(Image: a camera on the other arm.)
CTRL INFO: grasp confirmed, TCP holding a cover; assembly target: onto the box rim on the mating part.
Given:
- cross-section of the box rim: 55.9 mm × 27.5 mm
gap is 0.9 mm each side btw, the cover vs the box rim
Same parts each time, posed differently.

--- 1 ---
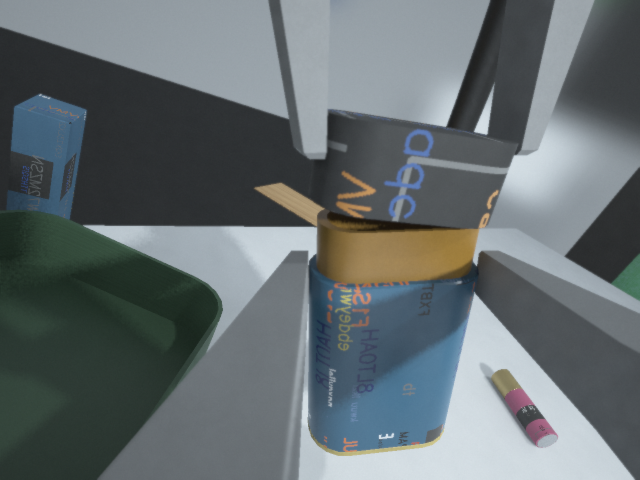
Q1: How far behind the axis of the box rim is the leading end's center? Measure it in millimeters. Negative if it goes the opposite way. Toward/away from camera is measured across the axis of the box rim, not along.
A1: -3.7
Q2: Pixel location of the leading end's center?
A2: (398, 206)
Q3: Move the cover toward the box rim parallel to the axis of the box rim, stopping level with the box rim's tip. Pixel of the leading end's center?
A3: (396, 220)

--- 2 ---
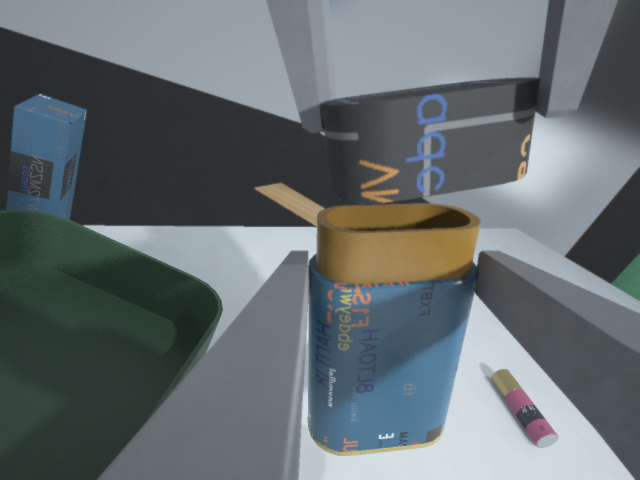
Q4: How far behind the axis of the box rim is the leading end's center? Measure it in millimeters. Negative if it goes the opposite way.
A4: -4.0
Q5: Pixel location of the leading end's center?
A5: (425, 179)
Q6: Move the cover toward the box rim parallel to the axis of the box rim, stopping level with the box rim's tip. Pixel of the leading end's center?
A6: (419, 222)

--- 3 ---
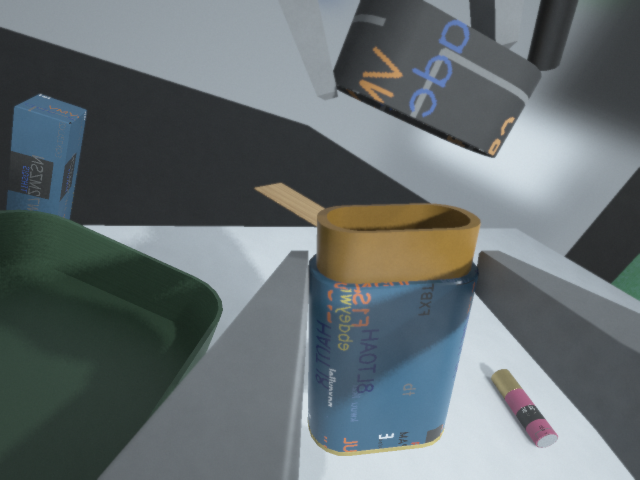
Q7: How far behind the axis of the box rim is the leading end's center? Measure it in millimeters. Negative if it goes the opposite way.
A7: 7.4
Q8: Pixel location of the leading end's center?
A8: (412, 122)
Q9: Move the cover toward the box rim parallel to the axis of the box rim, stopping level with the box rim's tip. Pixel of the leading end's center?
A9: (402, 210)

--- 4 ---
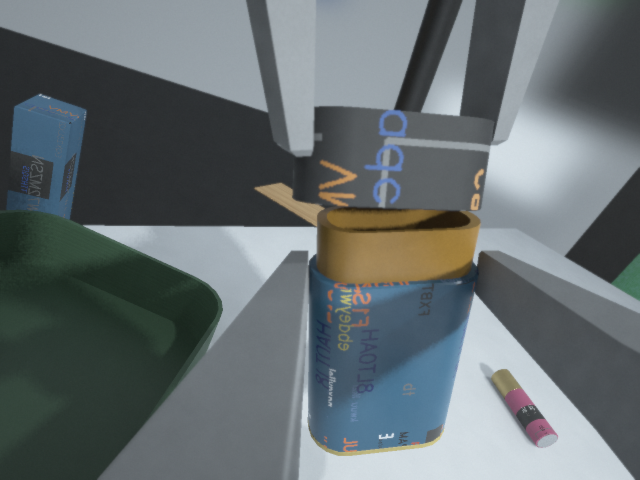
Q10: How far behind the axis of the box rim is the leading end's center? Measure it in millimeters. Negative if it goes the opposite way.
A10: -7.0
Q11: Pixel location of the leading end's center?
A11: (385, 203)
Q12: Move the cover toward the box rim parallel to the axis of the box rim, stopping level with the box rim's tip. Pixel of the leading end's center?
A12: (383, 222)

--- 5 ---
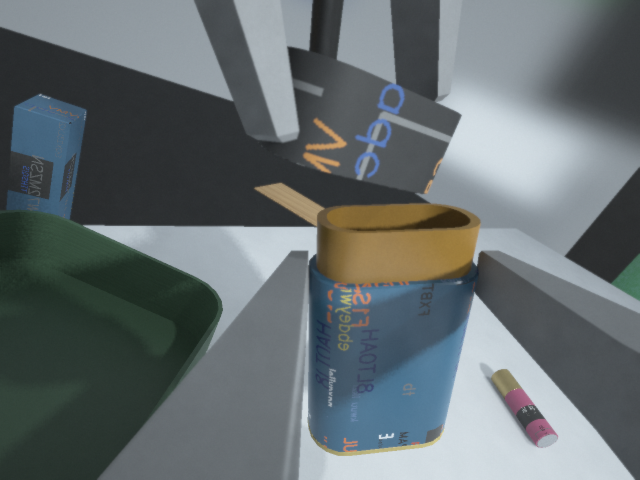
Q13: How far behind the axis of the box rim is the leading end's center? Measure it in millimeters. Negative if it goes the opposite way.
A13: -4.6
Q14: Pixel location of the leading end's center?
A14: (348, 168)
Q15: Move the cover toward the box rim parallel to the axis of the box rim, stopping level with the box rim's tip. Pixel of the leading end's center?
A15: (346, 217)

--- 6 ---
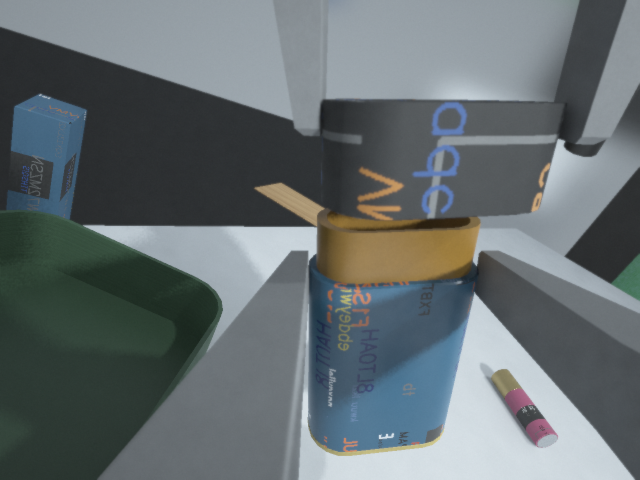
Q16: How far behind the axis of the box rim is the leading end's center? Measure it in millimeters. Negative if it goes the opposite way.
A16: -18.5
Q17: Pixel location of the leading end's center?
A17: (428, 199)
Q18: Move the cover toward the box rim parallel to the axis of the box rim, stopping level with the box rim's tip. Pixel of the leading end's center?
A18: (422, 239)

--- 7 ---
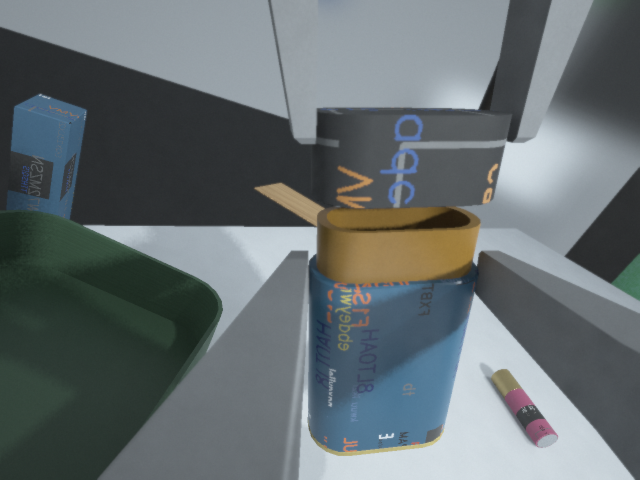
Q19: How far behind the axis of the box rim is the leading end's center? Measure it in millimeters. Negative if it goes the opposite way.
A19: 0.0
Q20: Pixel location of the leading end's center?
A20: (400, 192)
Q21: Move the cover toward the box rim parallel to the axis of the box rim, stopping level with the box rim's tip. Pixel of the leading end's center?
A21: (397, 216)

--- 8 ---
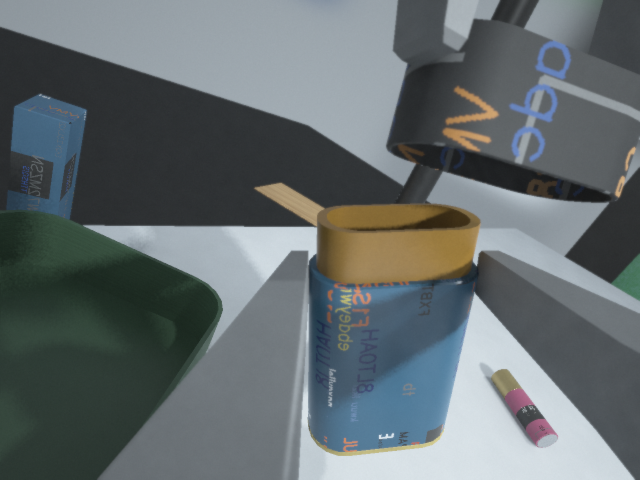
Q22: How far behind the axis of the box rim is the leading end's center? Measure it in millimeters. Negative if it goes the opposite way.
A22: -16.5
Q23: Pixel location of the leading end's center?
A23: (496, 175)
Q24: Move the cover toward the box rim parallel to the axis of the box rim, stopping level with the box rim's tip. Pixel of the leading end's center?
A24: (481, 246)
